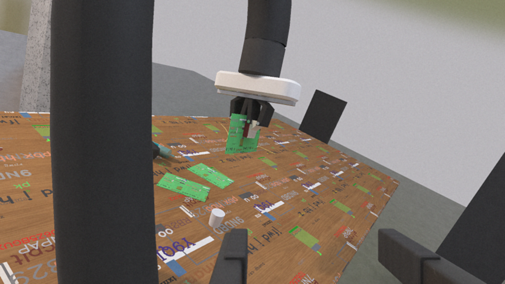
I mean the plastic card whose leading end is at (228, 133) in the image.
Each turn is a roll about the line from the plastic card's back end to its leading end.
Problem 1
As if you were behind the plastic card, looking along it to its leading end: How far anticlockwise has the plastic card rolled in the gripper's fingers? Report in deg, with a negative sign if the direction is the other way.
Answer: 0

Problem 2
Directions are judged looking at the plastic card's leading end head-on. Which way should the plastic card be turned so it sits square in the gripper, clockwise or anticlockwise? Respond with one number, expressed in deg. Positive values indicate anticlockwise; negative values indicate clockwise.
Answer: 0
